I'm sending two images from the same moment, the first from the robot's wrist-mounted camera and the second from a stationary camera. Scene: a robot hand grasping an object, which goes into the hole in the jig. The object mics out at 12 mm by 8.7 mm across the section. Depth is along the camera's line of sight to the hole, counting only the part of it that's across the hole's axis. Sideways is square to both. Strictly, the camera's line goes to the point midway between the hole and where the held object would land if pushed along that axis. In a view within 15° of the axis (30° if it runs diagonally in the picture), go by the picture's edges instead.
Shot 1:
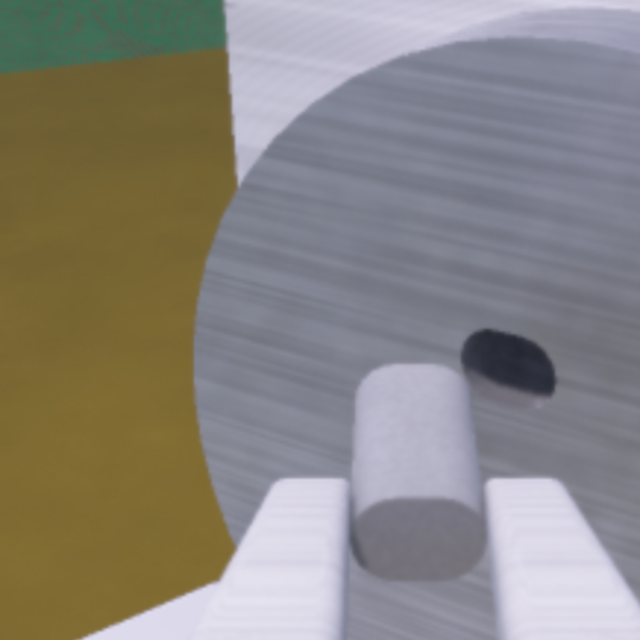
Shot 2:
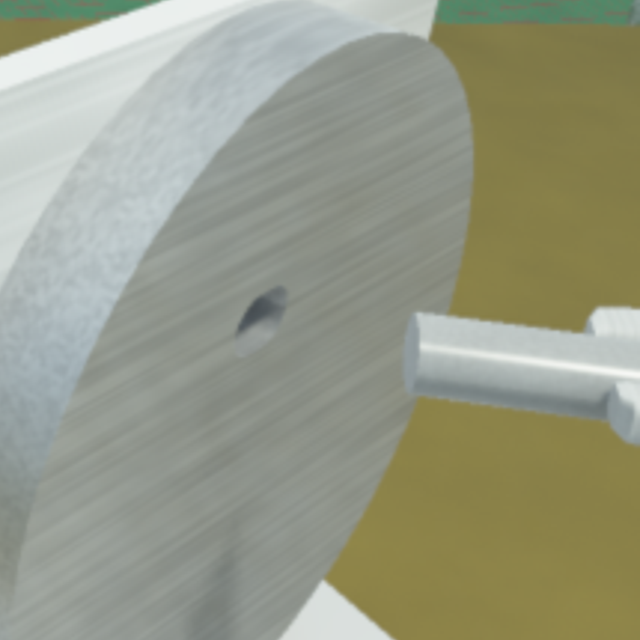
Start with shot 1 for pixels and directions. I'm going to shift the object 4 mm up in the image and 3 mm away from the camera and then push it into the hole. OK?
No. That move goes the wrong way. Swing the object's back end 21° up in the image and 26° away from the camera, pivoting on its tip. Shift the object 4 mm down in the image and 3 mm away from the camera. Then guide it straight in.
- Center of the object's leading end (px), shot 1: (413, 402)
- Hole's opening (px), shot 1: (507, 369)
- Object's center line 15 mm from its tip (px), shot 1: (415, 471)
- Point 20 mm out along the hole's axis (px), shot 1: (417, 442)
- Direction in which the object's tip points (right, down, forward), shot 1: [0.00, -0.52, 0.85]
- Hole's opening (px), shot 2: (261, 321)
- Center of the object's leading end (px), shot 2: (411, 352)
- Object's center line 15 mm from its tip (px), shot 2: (538, 369)
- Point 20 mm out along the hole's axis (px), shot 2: (400, 385)
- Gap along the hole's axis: 20 mm
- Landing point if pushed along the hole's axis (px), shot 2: (267, 289)
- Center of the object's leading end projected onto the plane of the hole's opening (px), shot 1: (507, 330)
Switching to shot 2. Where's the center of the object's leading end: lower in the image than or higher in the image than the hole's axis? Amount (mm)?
Higher, 4 mm
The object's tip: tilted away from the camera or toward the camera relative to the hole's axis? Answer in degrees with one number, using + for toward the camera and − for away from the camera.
28
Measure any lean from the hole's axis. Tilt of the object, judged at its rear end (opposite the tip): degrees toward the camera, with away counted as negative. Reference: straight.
-28°
